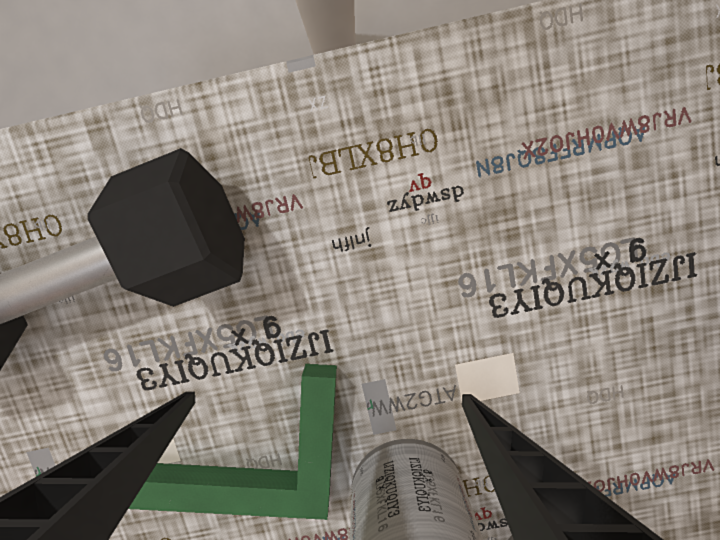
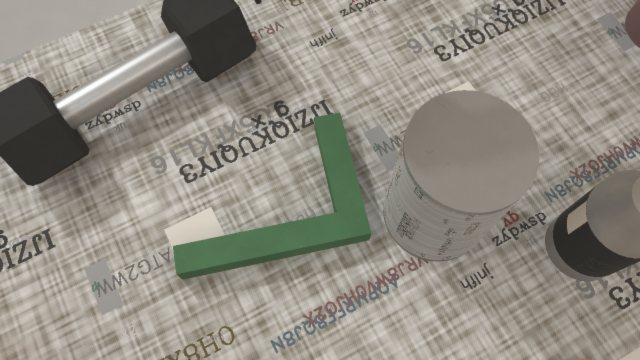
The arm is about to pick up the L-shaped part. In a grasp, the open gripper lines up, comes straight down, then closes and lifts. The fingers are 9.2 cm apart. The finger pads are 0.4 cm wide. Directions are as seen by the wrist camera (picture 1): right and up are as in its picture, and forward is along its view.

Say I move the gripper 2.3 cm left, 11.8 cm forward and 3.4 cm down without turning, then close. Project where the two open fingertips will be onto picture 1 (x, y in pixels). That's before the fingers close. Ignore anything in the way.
[232, 394] and [378, 395]

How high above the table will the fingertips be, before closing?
0.4 cm

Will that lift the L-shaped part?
Yes.
